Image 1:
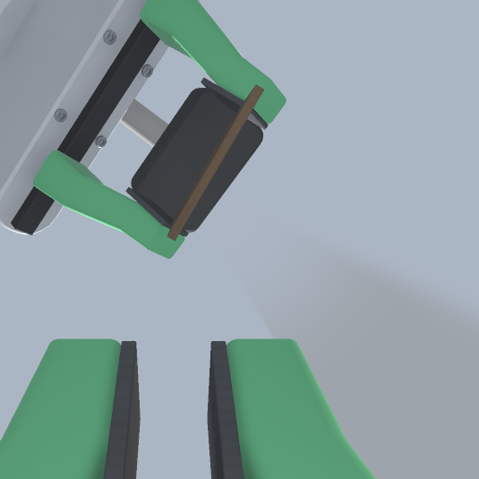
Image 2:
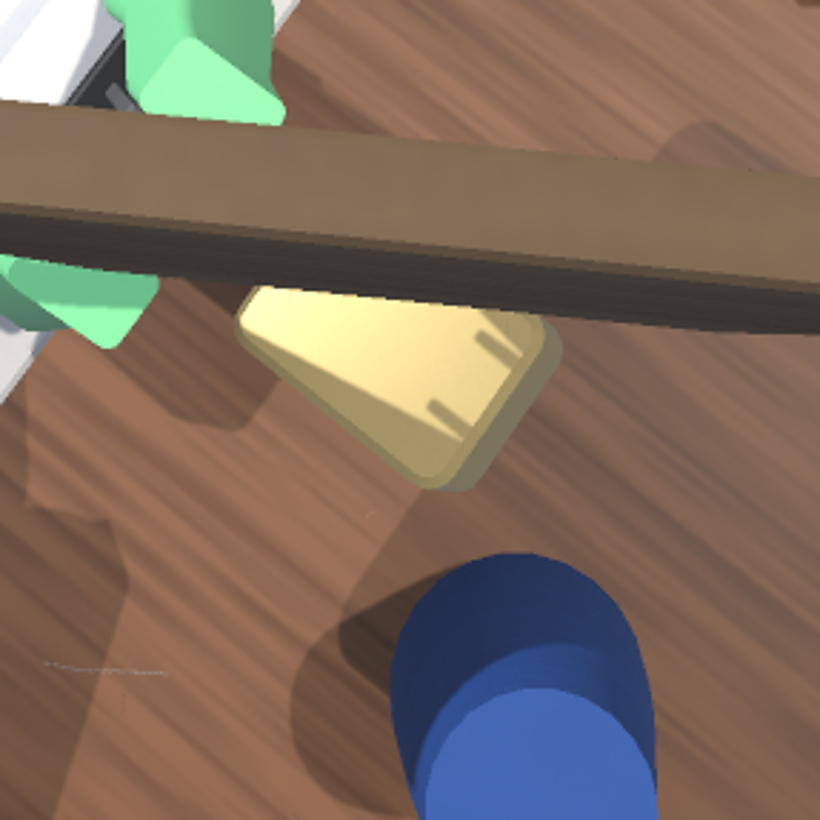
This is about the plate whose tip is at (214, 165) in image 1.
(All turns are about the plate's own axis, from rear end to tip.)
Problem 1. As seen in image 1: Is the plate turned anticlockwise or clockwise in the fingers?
anticlockwise

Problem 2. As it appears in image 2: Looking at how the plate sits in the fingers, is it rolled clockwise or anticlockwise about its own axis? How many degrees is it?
clockwise, 6°

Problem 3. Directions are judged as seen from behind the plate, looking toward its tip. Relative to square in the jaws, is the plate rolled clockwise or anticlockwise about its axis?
clockwise

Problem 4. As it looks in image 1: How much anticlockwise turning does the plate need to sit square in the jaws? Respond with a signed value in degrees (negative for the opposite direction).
-6
